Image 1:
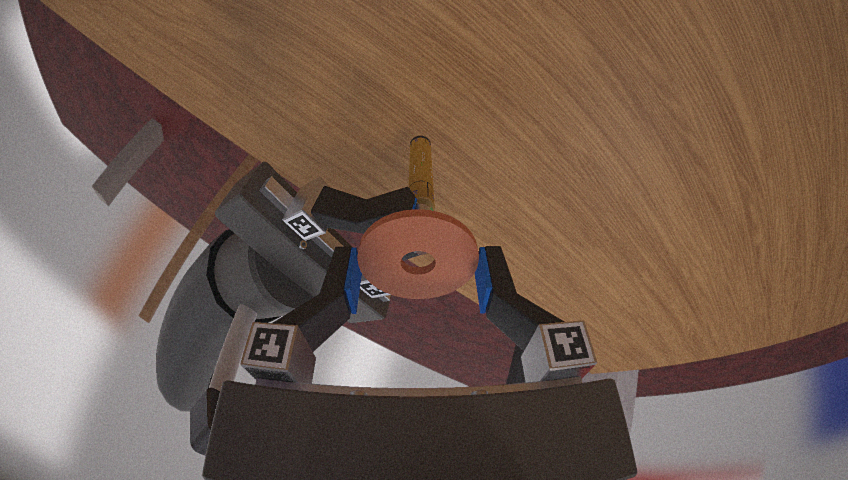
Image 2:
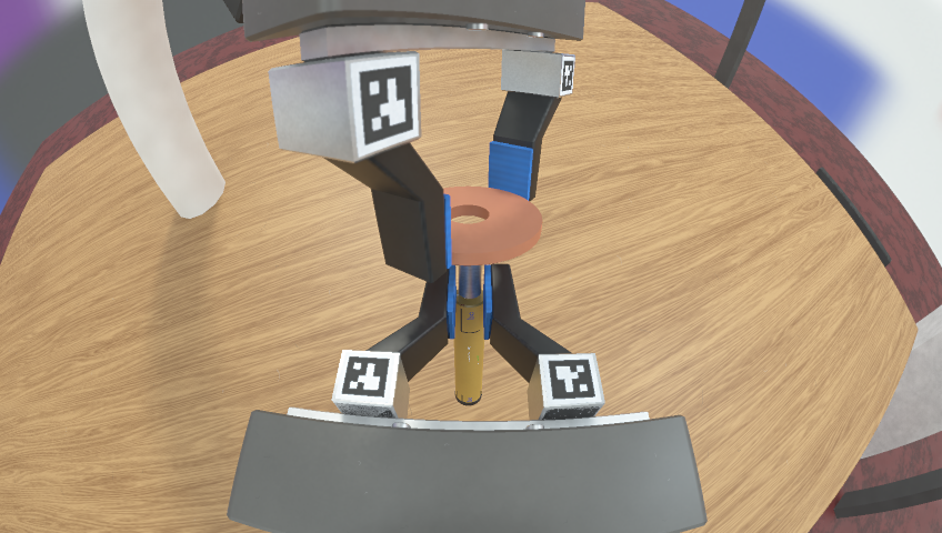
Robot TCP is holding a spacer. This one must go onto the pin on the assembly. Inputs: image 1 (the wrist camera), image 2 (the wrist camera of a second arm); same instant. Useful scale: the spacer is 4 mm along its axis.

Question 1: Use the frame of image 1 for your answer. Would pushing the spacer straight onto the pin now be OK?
Yes. It's lined up and straight, so guide it straight on.
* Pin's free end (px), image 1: (421, 250)
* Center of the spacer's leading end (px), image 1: (418, 255)
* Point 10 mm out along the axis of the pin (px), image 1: (422, 268)
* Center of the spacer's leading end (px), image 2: (468, 225)
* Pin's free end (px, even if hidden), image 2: (470, 230)
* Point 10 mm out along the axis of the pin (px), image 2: (470, 204)
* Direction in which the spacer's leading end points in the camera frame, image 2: [-0.01, 0.83, 0.56]
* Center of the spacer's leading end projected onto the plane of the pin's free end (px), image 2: (467, 232)
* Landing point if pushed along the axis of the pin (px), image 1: (418, 250)
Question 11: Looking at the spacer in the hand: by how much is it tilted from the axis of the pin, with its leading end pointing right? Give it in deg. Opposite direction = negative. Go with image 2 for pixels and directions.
0
